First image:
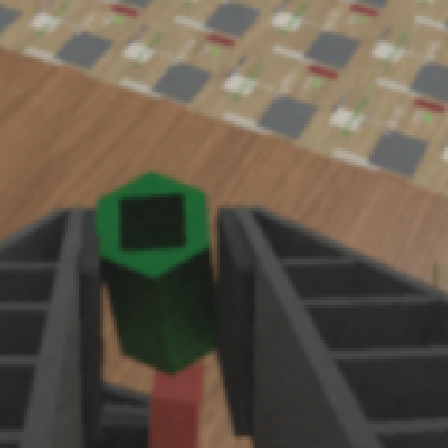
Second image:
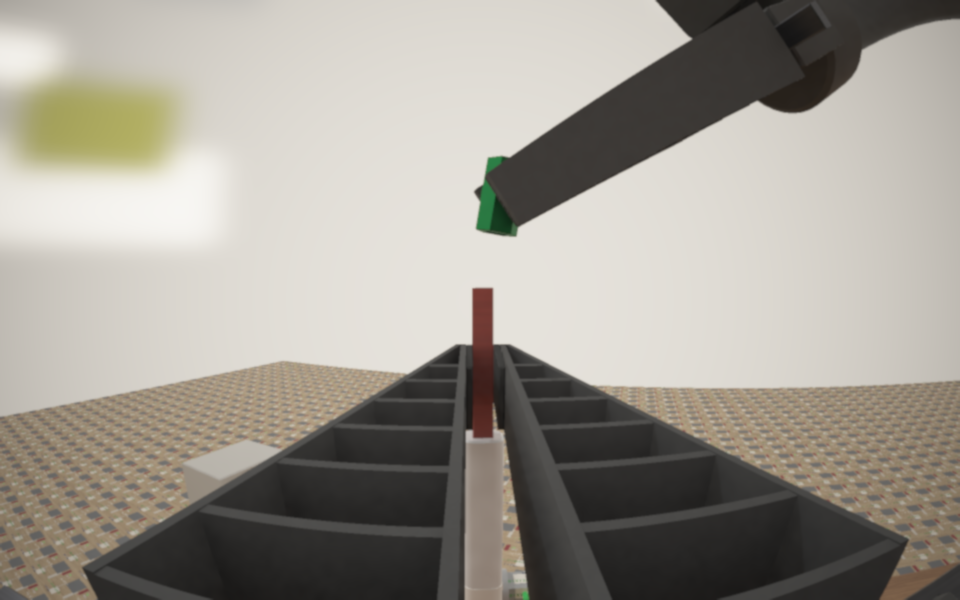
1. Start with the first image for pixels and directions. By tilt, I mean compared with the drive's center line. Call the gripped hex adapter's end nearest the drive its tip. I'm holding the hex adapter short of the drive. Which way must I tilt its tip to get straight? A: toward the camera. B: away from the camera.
A
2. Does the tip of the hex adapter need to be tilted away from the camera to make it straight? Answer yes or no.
no
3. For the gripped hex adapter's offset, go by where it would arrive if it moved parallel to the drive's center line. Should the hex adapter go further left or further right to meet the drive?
right
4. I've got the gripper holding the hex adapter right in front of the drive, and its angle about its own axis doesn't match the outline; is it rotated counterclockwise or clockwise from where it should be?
It's rotated 9° counterclockwise from where it should be.
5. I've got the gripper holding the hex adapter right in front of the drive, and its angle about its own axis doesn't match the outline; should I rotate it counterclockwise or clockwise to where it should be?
Rotate it 9° clockwise.
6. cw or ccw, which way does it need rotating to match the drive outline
cw
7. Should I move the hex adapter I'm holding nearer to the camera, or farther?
I should move it farther.
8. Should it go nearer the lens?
No
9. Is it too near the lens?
Yes
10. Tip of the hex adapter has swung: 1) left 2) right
2
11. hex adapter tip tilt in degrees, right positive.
5
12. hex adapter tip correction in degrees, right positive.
-5
